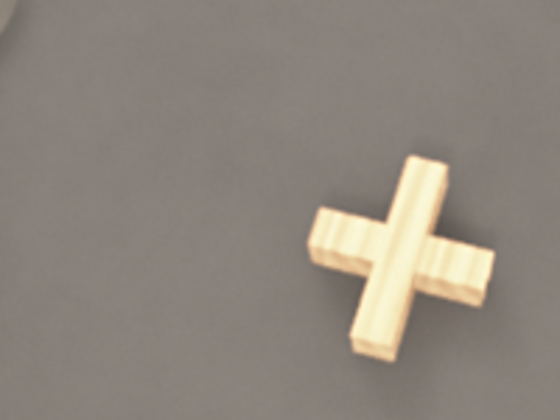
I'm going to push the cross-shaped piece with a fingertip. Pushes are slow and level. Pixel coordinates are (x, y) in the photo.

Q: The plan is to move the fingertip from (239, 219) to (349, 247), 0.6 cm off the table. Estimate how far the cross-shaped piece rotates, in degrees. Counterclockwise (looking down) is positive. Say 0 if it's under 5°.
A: 0
